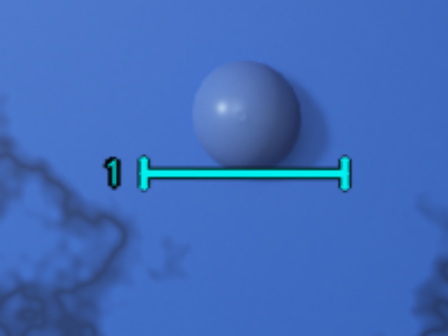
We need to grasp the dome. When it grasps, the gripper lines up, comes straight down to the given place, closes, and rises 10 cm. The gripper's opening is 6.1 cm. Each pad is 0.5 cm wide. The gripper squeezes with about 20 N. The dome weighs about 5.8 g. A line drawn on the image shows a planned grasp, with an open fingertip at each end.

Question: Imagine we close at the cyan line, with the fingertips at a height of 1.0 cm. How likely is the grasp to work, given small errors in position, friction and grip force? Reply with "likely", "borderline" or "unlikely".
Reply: unlikely
